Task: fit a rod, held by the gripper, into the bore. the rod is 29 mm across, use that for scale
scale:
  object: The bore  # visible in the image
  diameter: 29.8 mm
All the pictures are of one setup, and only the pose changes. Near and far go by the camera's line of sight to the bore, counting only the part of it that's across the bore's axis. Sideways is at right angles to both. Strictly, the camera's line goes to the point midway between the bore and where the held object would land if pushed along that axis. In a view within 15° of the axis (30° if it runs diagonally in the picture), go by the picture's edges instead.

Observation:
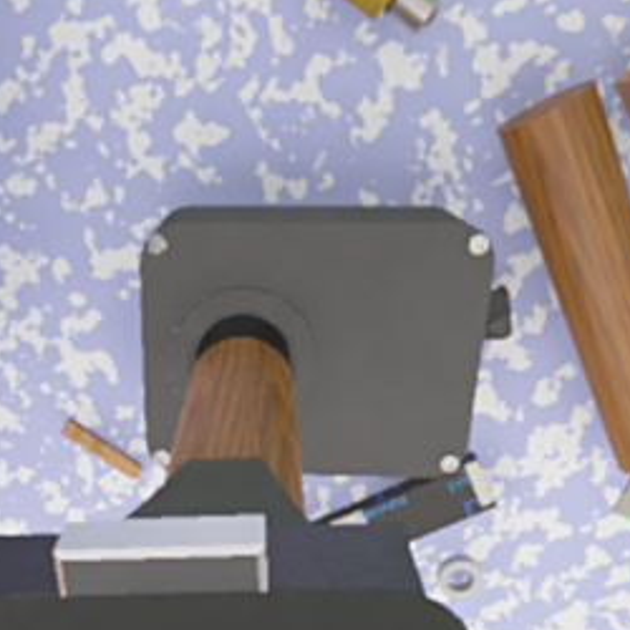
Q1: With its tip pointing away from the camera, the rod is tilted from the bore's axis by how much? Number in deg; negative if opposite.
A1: 0
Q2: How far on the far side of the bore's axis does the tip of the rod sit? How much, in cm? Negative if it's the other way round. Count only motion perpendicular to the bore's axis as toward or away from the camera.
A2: 0.0
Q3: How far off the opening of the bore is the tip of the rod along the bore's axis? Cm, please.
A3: Can't tell exactly from this far: probably 2.1 to 5 cm. A closer look would help.

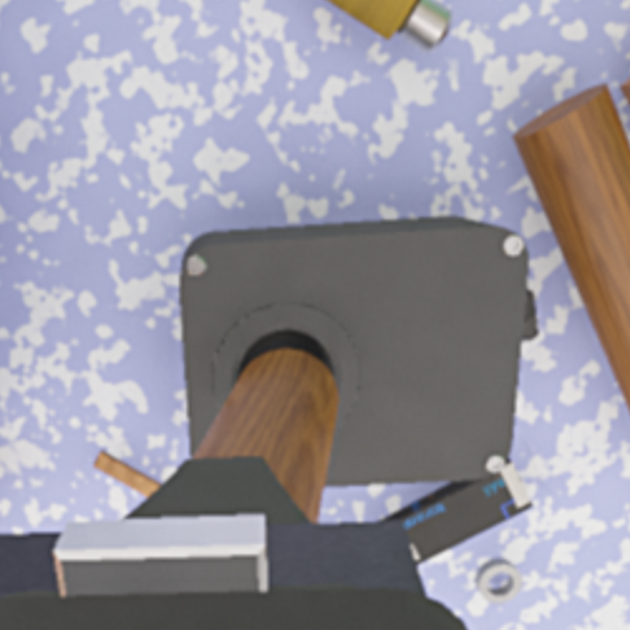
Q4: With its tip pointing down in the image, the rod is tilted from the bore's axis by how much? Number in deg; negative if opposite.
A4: -1
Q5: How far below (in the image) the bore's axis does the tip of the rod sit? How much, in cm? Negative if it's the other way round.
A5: 0.0
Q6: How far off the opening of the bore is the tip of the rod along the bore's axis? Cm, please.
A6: Can't tell exactly when looking along the axis: probably 2.1 to 5 cm. A side view would settle it.

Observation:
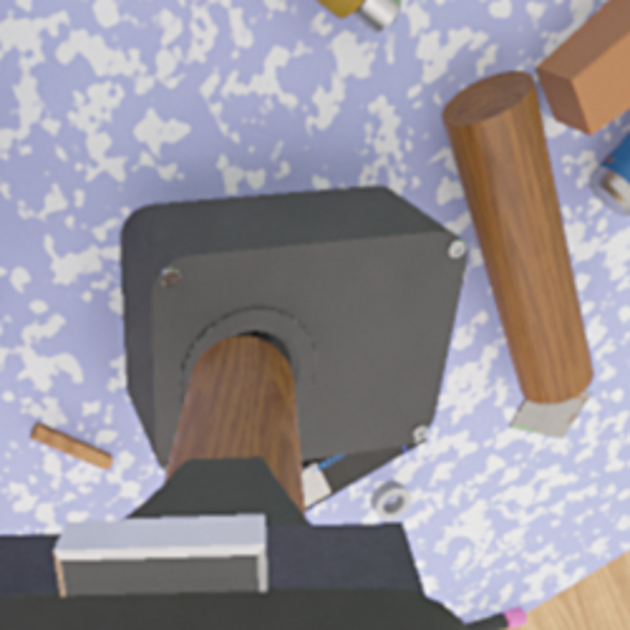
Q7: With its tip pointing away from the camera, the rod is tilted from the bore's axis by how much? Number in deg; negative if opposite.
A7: 21
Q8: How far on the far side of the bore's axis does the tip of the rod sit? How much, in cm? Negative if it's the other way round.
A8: -1.9
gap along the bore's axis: 3.1 cm
